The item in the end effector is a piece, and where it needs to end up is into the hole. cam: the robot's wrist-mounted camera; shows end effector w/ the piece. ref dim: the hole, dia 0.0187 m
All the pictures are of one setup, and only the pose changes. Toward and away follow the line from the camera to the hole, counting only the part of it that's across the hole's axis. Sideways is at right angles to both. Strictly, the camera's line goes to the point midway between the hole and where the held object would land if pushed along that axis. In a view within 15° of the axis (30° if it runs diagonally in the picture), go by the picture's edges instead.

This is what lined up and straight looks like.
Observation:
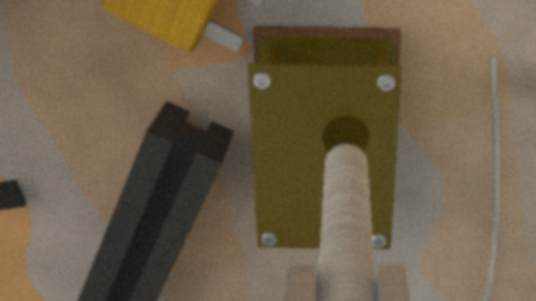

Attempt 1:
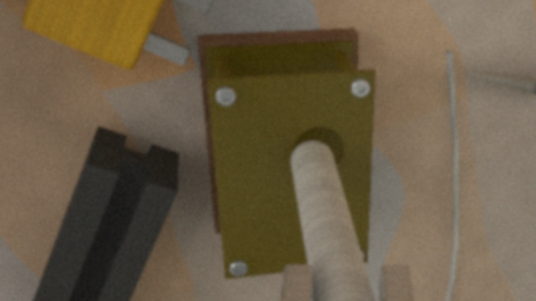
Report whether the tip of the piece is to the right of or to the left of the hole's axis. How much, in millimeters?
left, 4 mm

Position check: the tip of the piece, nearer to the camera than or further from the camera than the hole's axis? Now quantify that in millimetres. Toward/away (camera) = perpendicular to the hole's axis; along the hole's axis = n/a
further, 1 mm

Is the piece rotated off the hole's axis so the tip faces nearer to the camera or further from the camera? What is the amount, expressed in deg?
0°
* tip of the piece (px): (312,160)

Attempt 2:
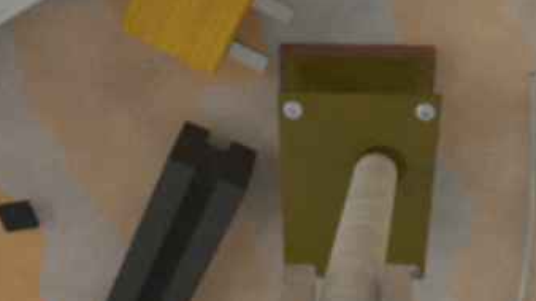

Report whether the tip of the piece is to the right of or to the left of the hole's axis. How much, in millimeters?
left, 2 mm

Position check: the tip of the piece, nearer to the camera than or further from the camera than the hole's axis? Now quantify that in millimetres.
0 mm

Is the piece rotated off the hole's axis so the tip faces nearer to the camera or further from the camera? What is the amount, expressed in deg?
further, 6°
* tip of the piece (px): (375,173)

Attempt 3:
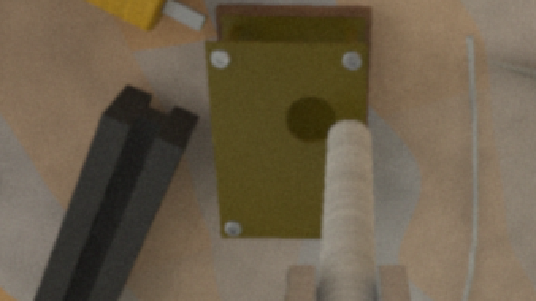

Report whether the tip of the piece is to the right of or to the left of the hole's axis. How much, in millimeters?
right, 14 mm

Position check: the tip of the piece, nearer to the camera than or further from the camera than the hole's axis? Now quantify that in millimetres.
further, 1 mm

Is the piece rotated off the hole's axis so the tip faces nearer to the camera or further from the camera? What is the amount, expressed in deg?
nearer, 8°
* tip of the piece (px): (349,138)

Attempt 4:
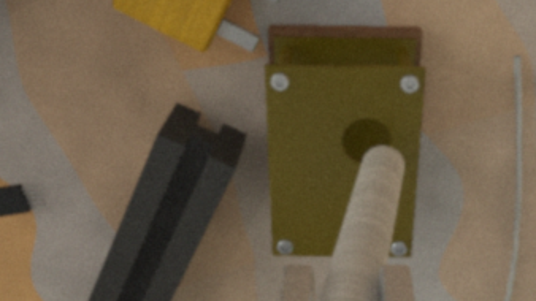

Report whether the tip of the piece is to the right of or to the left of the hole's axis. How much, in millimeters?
right, 5 mm

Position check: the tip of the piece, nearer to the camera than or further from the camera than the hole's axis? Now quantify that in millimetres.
further, 4 mm

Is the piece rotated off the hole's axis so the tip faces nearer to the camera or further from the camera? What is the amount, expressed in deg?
further, 1°
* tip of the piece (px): (383,164)

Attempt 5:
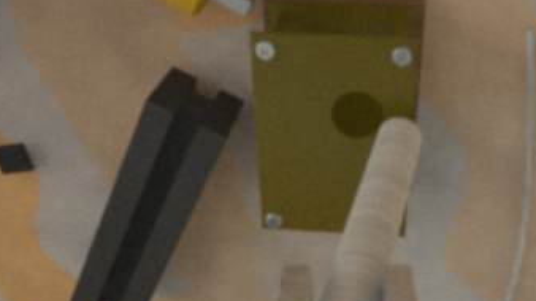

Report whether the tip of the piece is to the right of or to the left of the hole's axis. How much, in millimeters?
right, 16 mm

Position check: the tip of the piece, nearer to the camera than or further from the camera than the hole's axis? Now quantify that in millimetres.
further, 3 mm

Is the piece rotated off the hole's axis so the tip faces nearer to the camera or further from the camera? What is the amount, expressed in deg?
nearer, 7°
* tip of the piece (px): (400,136)

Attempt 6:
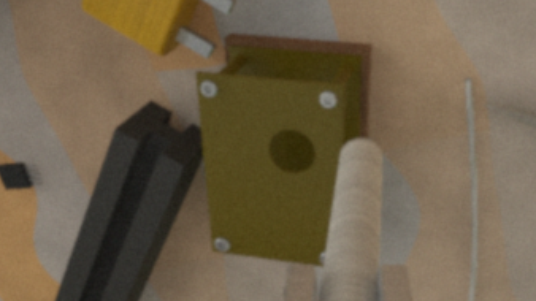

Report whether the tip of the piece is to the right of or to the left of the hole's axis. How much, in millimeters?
right, 24 mm

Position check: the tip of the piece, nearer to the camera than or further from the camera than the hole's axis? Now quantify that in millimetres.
nearer, 18 mm
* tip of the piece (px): (361,157)

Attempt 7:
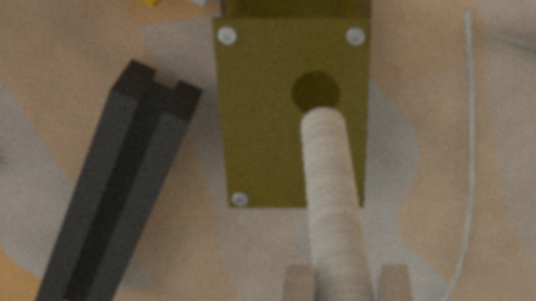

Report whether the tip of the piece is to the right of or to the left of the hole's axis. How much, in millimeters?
right, 3 mm

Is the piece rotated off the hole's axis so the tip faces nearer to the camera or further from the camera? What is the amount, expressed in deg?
nearer, 10°
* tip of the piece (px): (323,125)
